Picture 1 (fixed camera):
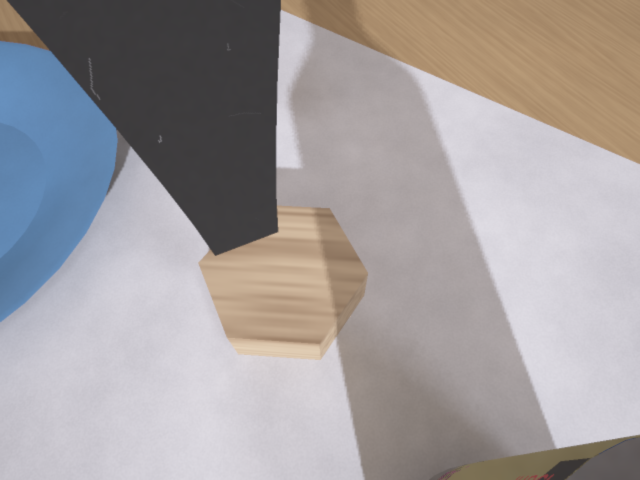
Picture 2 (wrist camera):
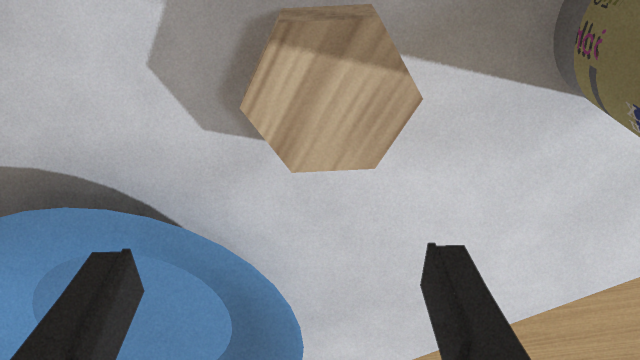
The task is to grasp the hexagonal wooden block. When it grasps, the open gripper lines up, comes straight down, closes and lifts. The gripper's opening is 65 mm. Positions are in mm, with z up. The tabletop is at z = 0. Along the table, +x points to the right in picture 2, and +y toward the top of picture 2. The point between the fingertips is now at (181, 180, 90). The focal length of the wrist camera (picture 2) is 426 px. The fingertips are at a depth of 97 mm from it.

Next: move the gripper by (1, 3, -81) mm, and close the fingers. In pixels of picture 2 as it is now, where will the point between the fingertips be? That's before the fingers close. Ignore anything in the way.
(295, 108)

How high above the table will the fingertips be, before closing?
8 mm

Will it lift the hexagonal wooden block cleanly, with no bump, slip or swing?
No.

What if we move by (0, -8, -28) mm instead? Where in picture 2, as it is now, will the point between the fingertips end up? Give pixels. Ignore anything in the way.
(287, 217)

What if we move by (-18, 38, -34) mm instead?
(209, 58)
